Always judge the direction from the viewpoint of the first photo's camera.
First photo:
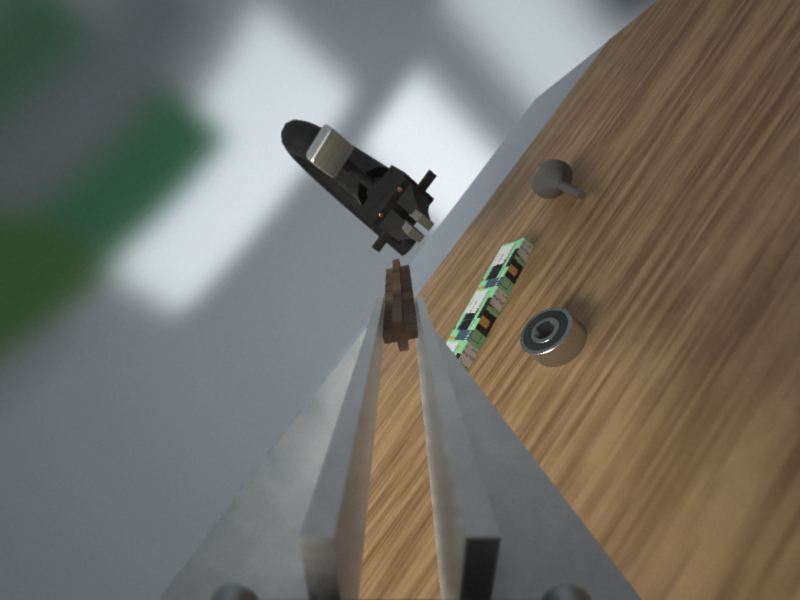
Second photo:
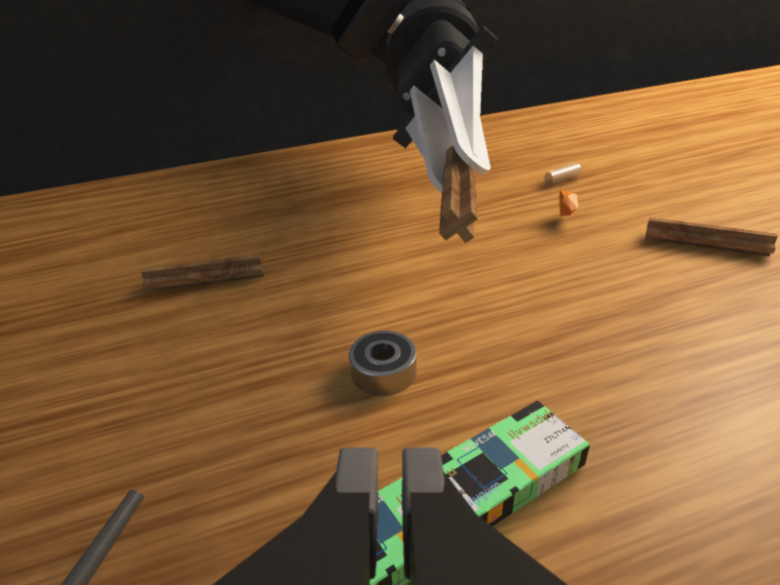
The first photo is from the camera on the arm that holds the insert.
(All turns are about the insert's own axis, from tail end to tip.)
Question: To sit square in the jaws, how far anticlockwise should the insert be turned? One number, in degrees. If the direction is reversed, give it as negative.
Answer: -11.8
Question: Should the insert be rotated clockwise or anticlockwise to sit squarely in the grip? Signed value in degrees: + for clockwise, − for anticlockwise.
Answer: 11.8
